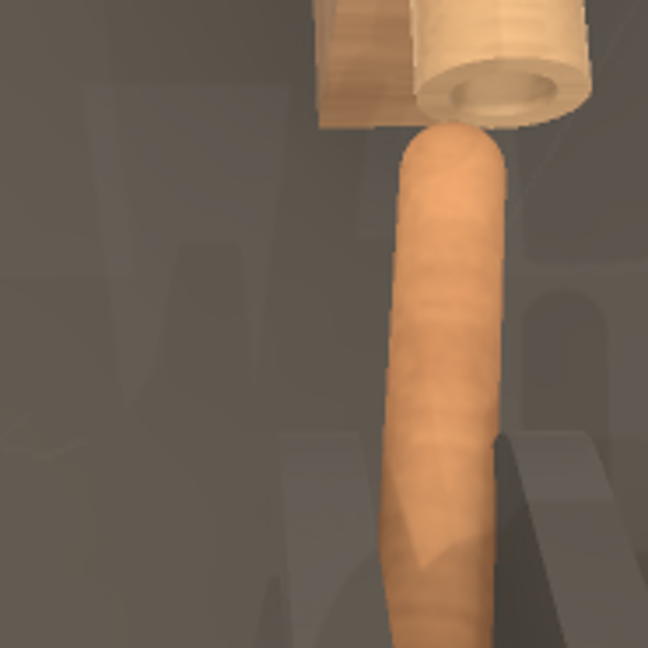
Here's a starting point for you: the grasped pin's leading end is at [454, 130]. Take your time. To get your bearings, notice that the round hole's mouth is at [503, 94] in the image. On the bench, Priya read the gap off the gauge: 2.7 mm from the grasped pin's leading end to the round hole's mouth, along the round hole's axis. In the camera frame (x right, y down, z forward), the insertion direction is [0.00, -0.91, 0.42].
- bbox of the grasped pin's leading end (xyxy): [430, 117, 478, 142]
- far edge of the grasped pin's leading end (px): [455, 142]
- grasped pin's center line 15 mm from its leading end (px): [443, 387]
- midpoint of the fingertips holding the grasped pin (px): [417, 500]
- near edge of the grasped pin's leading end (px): [453, 117]
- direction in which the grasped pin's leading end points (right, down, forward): [0.12, -0.83, 0.55]
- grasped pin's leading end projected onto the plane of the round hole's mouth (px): [451, 84]
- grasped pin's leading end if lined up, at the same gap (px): [507, 139]
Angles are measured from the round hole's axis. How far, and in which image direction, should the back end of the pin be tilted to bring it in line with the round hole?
5° to the right
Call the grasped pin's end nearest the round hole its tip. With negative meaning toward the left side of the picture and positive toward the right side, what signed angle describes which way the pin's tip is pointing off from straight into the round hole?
+5°
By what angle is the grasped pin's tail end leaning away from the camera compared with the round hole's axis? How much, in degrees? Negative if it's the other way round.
-10
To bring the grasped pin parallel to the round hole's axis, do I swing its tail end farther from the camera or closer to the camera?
farther
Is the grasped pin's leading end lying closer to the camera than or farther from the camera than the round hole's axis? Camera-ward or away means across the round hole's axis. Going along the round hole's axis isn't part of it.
closer
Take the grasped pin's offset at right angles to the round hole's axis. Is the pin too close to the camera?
Yes.
